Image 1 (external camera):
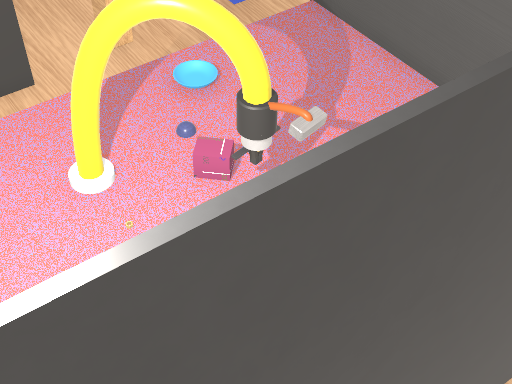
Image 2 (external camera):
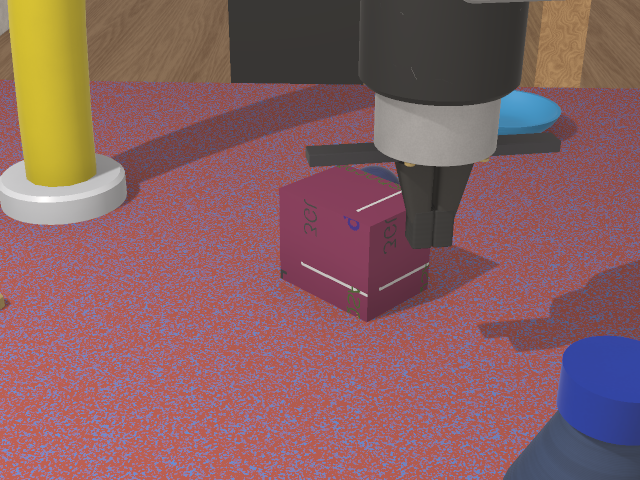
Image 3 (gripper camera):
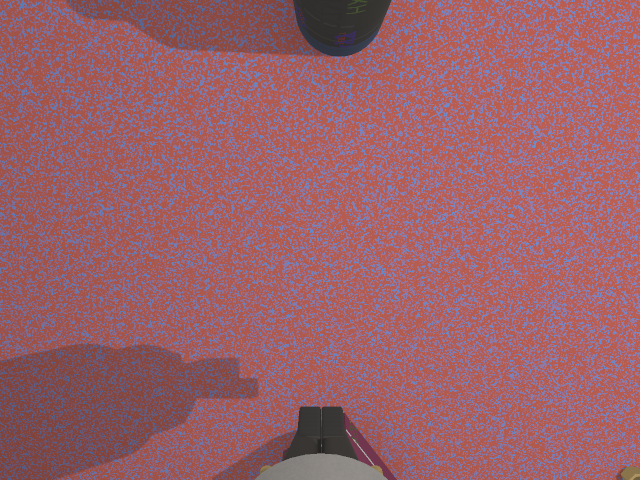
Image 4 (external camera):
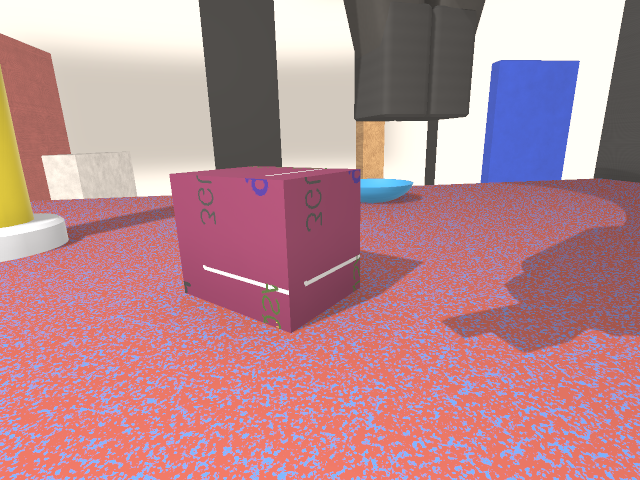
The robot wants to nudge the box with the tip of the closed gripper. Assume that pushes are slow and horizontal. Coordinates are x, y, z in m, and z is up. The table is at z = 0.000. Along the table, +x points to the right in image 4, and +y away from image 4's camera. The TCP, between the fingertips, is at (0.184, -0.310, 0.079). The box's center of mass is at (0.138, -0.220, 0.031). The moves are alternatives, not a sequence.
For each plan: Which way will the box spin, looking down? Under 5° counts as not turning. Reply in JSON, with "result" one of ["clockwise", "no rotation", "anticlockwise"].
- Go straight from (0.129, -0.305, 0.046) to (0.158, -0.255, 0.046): {"result": "anticlockwise"}
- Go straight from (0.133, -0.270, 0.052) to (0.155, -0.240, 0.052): {"result": "anticlockwise"}
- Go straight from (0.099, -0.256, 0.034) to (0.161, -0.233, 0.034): {"result": "anticlockwise"}
